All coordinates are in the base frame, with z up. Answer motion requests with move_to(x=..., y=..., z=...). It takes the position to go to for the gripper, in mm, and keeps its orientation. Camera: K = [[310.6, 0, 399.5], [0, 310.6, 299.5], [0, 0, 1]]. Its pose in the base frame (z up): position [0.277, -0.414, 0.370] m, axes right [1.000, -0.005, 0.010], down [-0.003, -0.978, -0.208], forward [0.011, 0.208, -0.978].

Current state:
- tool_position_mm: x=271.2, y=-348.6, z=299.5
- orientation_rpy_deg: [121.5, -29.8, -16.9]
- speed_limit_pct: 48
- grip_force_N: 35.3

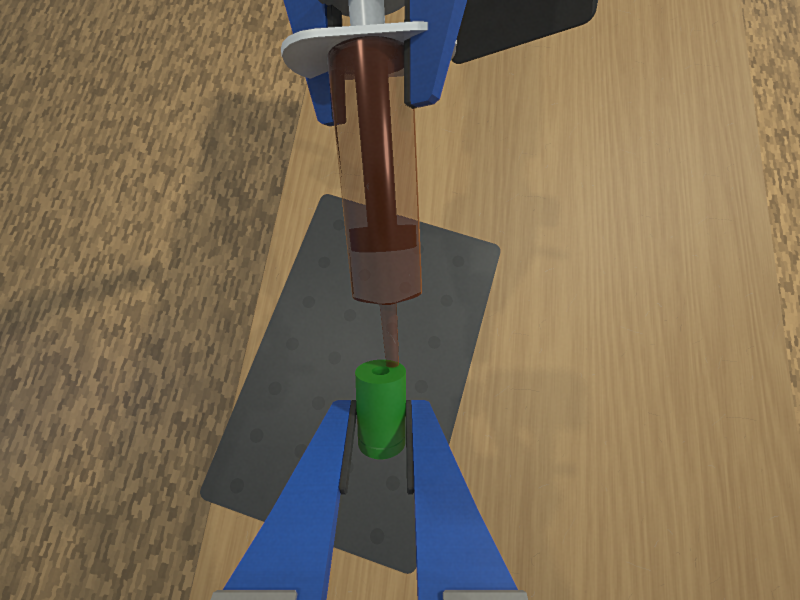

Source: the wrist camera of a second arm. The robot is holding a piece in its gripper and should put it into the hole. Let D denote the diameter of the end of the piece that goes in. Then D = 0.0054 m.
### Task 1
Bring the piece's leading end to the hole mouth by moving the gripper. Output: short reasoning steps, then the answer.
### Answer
Now at x=271.2, y=-348.6, z=299.5
Move by x=-3.7, y=-1.9, z=3.2
x: 271.2 - 3.7 = 267.5
y: -348.6 - 1.9 = -350.5
z: 299.5 + 3.2 = 302.7
Answer: move_to(x=267.5, y=-350.5, z=302.7)
